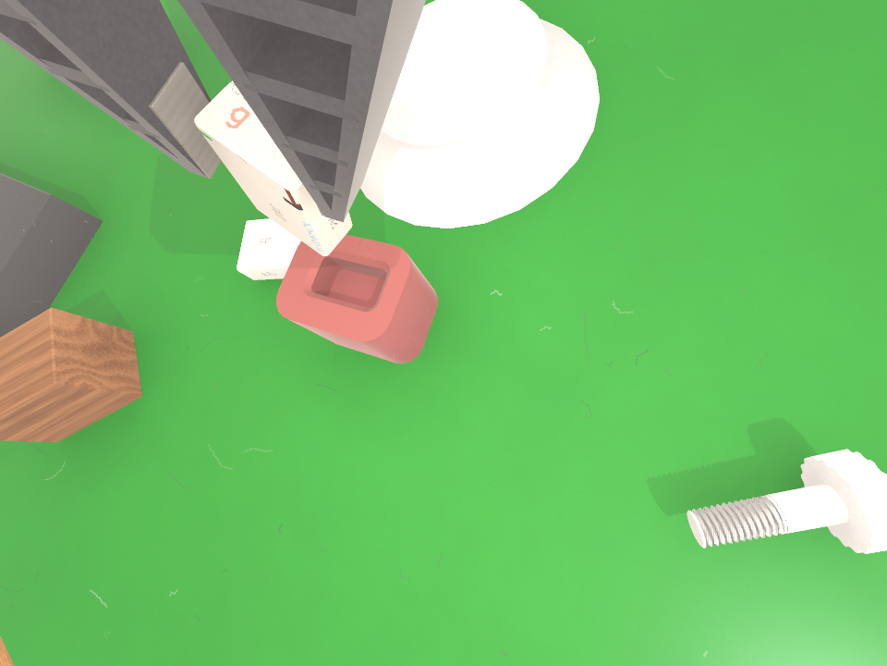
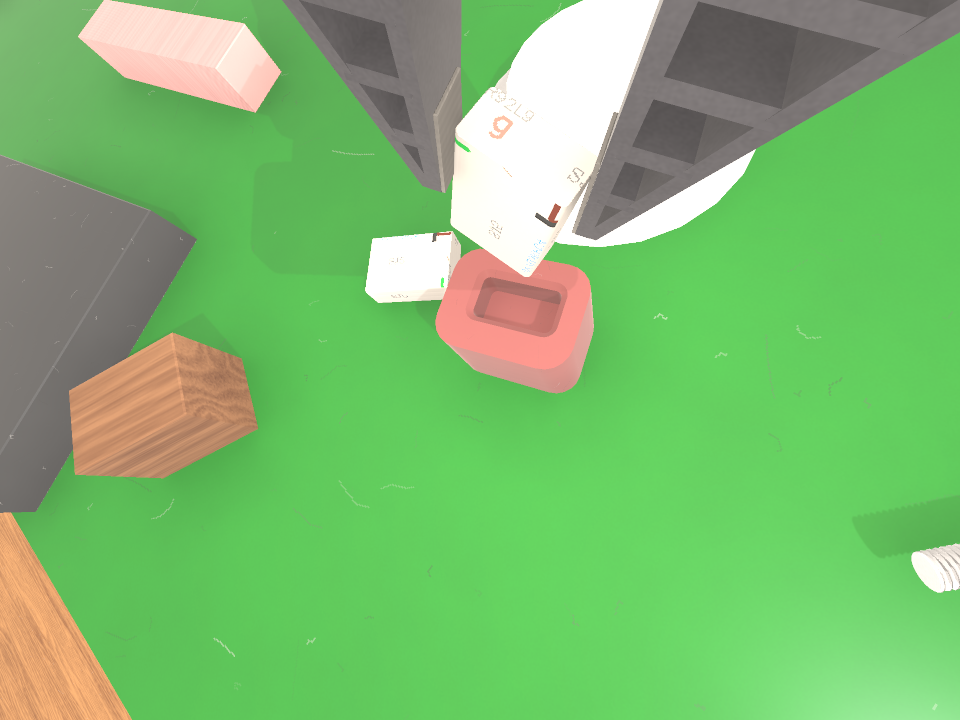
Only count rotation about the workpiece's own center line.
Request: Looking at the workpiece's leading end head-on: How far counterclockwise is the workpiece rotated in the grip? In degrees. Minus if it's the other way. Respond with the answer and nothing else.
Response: 15

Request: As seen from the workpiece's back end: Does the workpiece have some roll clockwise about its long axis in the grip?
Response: Yes

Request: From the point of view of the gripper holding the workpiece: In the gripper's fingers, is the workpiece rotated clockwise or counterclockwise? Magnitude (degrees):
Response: 15 degrees clockwise

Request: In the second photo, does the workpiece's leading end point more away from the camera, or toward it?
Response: Away
